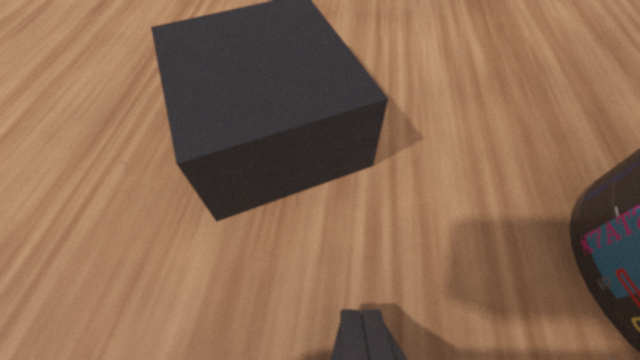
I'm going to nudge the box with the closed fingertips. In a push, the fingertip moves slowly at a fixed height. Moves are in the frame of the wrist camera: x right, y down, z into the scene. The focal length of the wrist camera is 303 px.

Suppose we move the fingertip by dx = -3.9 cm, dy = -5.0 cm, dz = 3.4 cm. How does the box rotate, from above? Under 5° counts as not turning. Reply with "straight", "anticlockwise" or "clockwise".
clockwise

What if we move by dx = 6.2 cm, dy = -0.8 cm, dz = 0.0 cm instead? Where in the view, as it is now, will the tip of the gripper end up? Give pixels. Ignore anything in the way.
[577, 298]
